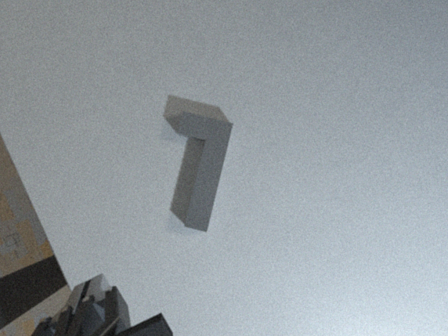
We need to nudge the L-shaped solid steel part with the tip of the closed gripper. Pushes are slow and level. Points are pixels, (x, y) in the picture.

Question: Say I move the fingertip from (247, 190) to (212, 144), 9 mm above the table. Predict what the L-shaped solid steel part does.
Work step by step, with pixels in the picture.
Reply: In the picture, it goes mostly up.
The center of mass is at (205, 164).
The push's line passes right of the center of mass.
Pushing up, right of the center of mass, turns it counterclockwise.
Answer: It slides, and turns counterclockwise by about 15° (seen from above).
